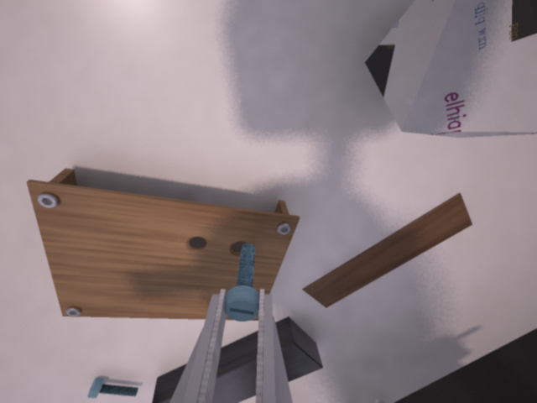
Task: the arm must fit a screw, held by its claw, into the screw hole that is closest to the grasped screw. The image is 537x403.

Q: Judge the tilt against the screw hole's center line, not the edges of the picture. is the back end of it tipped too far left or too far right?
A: left
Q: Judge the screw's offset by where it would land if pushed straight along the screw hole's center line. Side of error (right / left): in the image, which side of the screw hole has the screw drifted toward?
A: Right
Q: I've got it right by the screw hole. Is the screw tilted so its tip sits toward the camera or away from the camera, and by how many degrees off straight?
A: Tip away from the camera, 5°
